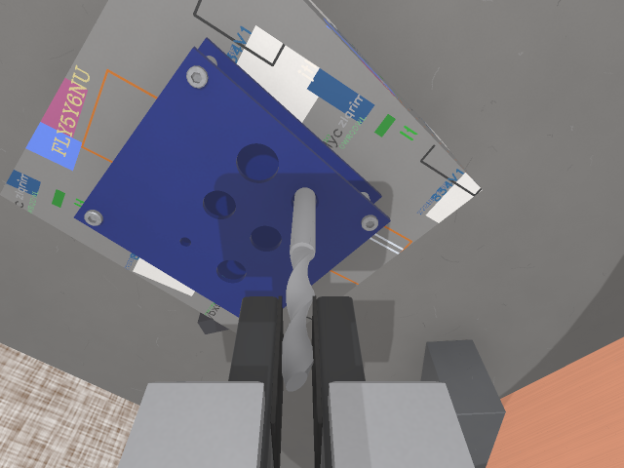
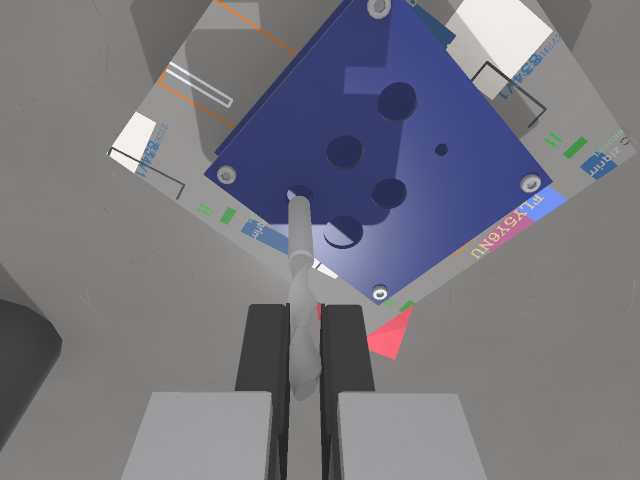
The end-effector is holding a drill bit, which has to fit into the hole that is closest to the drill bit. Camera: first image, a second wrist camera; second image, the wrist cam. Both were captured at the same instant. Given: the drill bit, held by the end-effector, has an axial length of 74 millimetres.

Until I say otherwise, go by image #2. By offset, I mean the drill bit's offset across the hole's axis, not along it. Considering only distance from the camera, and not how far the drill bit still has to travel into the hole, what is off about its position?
It is too far from the camera
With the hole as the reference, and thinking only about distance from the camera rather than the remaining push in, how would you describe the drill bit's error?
Further from the camera than the target
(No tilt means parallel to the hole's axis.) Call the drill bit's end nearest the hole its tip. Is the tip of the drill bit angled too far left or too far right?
Too far left
